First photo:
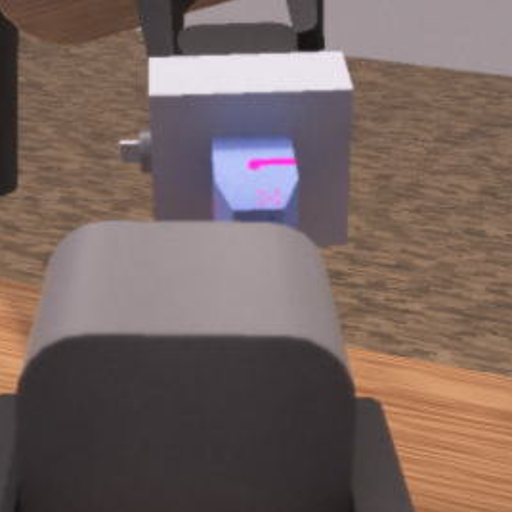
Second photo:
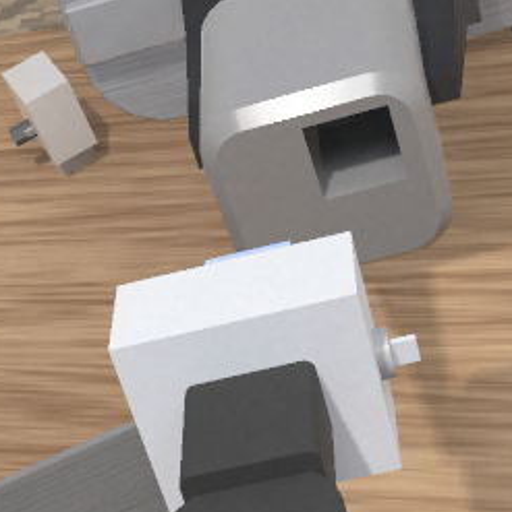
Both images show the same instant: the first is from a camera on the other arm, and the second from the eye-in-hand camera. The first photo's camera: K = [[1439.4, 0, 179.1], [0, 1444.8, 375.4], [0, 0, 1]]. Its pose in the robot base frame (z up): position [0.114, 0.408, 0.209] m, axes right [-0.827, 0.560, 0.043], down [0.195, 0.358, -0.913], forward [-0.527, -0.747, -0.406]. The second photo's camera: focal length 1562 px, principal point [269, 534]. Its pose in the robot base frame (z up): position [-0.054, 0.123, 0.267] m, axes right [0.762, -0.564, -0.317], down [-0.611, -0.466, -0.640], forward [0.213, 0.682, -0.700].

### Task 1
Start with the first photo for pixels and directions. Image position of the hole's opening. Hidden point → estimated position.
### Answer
[144, 298]
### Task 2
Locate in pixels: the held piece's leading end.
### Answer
[258, 232]
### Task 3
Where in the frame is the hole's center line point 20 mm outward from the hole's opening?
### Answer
[149, 239]
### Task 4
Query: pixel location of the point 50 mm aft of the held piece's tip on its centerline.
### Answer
[239, 83]
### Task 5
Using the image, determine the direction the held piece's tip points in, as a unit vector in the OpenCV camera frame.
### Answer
[0.01, 0.54, -0.84]
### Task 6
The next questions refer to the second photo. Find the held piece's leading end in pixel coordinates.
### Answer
[258, 271]
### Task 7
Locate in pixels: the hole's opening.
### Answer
[355, 153]
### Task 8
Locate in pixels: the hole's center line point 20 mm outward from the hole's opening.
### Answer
[366, 242]
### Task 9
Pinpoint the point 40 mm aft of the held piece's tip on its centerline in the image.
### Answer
[259, 456]
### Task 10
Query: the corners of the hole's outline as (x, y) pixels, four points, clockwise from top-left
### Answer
[301, 128], [388, 104], [408, 178], [324, 200]
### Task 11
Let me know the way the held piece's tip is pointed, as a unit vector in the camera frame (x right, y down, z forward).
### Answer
[-0.01, -0.62, 0.79]
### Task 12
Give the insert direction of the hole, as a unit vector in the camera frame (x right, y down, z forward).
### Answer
[-0.03, -0.72, 0.69]
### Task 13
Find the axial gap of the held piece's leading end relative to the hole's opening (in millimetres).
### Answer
21 mm
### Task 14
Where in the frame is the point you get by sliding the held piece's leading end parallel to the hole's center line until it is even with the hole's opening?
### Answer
[255, 176]
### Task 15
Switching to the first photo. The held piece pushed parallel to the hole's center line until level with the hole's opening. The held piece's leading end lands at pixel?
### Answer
[266, 294]
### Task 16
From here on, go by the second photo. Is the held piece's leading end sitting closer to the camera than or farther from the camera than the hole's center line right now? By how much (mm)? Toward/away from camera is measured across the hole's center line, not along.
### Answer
farther, 2 mm
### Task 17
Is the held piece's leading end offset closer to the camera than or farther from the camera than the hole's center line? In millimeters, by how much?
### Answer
farther, 2 mm
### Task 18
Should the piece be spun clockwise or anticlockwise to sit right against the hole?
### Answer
anticlockwise
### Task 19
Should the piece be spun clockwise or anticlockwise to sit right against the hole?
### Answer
anticlockwise
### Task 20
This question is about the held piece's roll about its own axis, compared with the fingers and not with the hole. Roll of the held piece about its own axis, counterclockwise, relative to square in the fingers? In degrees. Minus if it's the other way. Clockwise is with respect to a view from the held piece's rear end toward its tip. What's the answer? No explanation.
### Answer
15
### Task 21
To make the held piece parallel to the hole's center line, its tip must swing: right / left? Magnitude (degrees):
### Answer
0°
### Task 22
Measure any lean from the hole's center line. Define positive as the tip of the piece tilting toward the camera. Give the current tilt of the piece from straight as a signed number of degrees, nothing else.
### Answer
-8
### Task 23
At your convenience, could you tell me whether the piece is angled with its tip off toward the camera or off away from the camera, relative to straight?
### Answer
Away
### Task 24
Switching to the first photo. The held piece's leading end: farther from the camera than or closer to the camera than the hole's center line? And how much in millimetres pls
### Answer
0 mm
